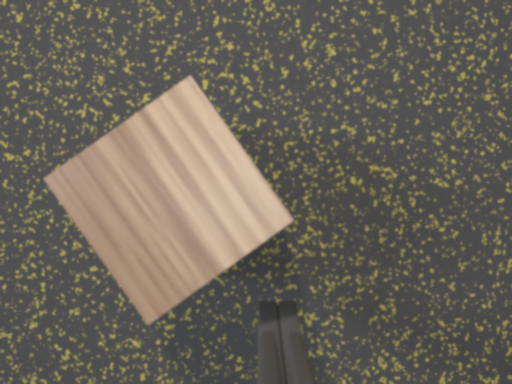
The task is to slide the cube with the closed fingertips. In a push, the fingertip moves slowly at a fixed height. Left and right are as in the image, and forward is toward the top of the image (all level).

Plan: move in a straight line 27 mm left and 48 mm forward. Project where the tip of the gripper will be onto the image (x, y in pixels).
(203, 182)

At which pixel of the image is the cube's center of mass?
(191, 197)

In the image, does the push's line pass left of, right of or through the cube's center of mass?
Right of it

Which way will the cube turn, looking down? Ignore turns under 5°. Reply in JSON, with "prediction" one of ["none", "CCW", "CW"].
{"prediction": "CCW"}
